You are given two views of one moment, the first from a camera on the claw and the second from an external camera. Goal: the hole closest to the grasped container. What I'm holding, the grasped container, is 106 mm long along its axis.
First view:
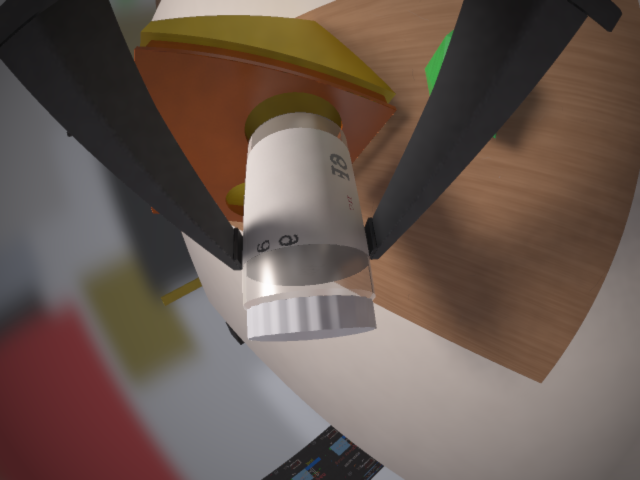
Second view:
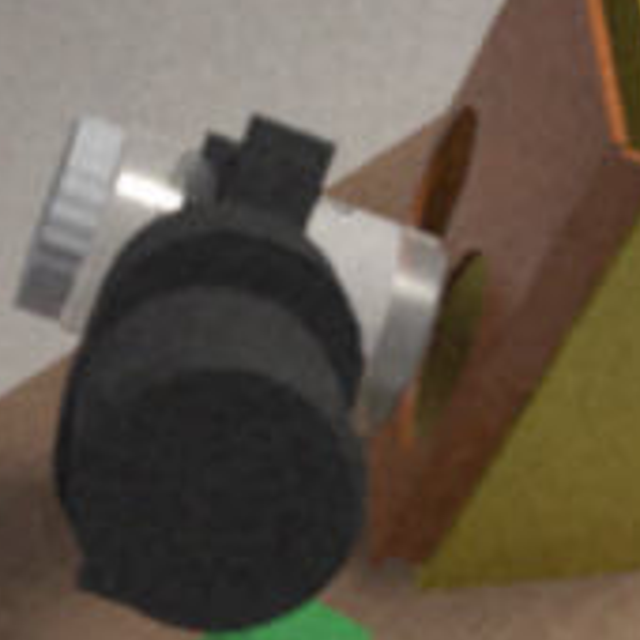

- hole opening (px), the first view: (293, 131)
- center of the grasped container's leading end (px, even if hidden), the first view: (297, 148)
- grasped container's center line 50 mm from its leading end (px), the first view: (302, 220)
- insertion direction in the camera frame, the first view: [-0.09, -0.91, 0.41]
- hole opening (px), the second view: (442, 347)
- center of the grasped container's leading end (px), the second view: (404, 338)
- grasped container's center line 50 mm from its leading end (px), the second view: (239, 279)
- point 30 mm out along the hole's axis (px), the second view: (343, 312)
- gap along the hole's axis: 10 mm
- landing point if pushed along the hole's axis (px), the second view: (436, 349)
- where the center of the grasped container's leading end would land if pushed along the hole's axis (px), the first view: (296, 136)
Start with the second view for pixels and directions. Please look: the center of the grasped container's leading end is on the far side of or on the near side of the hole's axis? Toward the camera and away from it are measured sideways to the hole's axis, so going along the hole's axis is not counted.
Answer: far side
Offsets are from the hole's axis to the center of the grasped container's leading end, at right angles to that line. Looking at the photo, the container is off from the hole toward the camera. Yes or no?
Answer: No
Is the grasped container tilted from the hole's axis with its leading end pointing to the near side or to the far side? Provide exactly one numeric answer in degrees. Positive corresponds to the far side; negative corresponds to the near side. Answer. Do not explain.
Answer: 0.0
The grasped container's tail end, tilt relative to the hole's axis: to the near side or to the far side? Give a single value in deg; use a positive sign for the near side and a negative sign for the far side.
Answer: 0.0
